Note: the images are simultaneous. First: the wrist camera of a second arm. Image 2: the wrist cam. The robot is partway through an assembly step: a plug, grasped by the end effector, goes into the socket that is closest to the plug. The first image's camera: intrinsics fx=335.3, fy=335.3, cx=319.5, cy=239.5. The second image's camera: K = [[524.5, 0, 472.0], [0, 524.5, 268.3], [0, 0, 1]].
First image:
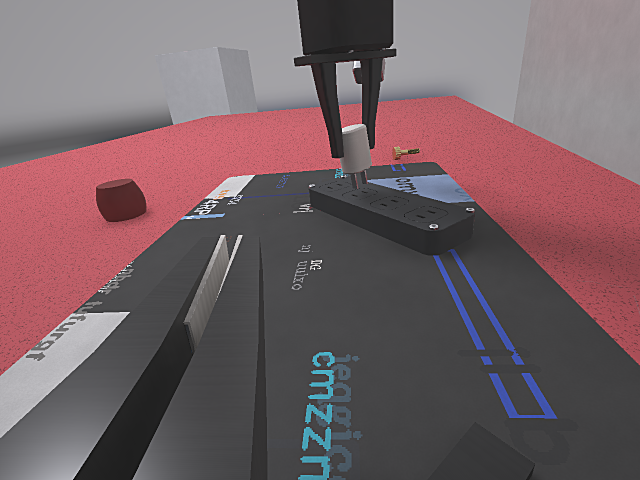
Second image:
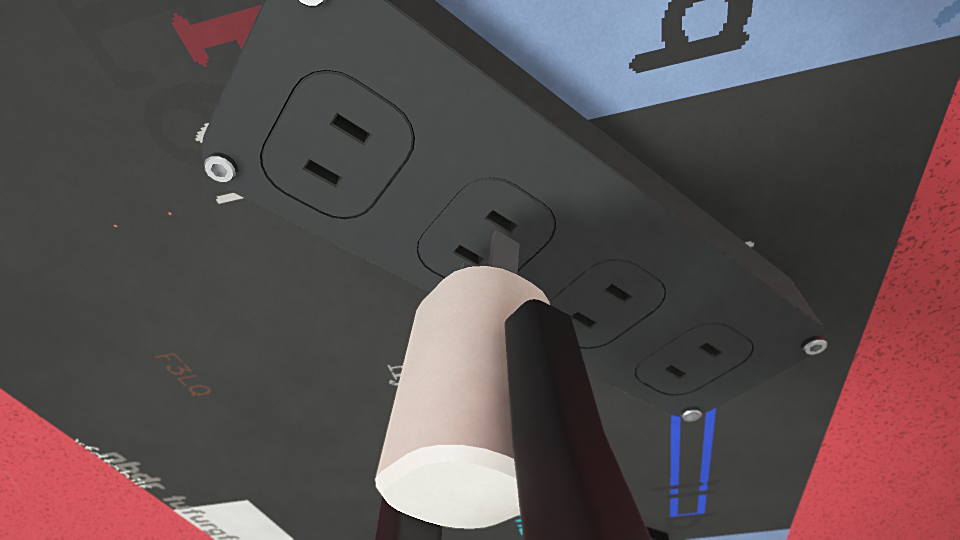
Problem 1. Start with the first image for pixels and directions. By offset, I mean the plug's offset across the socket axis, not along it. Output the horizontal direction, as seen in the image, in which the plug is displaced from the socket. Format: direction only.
right
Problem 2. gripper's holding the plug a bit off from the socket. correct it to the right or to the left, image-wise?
to the left
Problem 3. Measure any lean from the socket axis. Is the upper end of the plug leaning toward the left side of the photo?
Yes
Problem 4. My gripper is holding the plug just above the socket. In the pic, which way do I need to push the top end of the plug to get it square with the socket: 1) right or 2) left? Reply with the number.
1
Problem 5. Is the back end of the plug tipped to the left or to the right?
left
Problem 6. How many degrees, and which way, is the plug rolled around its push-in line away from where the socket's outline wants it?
2.8° counterclockwise.
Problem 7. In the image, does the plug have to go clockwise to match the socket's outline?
Yes.
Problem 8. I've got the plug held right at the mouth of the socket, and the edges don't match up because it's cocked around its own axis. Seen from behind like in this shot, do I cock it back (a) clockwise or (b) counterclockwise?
a
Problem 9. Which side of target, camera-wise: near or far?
Far.
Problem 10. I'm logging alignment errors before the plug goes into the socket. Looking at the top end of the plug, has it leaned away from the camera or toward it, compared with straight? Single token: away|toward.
toward
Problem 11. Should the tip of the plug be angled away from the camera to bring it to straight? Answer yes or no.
no
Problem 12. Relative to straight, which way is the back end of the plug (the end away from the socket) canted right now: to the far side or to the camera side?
Camera side
